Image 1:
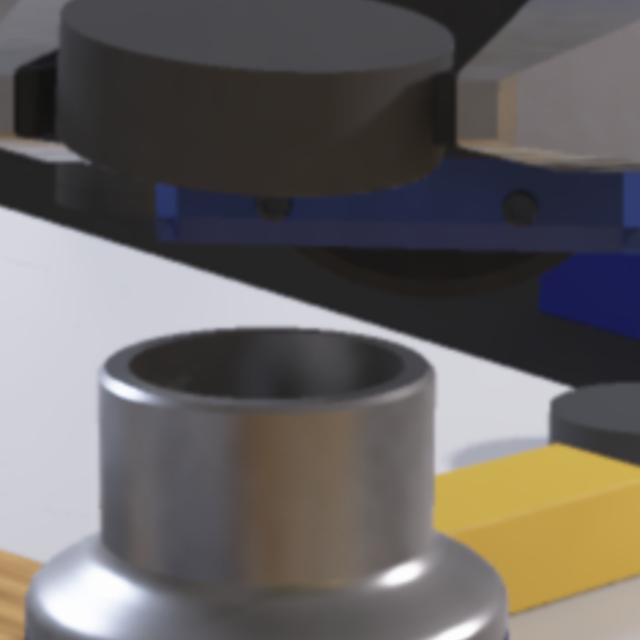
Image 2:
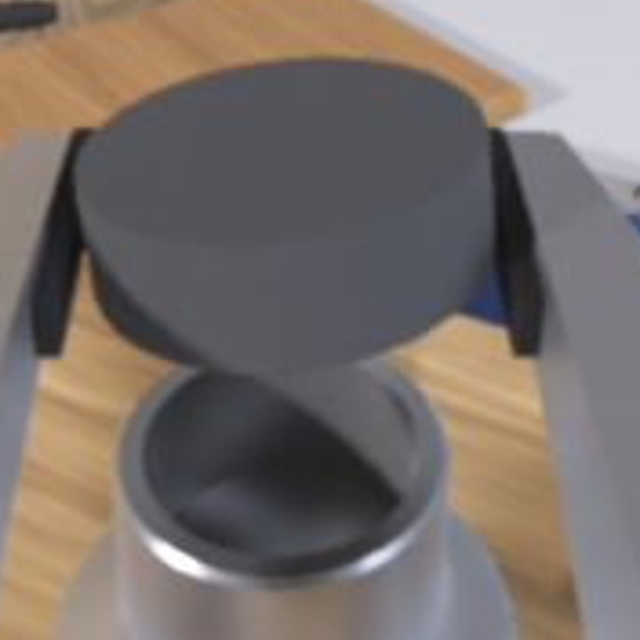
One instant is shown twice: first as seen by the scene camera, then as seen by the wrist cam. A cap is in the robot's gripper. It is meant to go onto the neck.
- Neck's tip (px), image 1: [266, 364]
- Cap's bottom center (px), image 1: [249, 142]
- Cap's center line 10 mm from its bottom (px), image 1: [256, 46]
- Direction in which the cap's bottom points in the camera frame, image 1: [-0.08, 0.94, 0.32]
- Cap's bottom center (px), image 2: [294, 251]
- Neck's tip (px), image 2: [281, 443]
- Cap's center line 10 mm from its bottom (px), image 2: [283, 160]
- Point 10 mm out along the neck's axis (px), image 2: [279, 365]
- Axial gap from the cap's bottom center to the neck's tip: 23.5 mm
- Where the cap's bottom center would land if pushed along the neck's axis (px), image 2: [297, 440]
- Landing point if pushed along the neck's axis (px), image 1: [250, 364]
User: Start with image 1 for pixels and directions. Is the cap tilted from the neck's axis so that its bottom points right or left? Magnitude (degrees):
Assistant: Left, 4.0°
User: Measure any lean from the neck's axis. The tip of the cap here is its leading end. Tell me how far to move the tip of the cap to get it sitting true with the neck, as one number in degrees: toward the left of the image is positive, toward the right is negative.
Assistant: -4.0°
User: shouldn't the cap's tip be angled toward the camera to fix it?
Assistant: yes
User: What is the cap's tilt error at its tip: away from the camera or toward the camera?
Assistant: The tip is off by 5.9° away from the camera.
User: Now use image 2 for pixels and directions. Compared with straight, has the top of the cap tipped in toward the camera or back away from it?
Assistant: It has tipped 5.0 degrees back away from the camera.
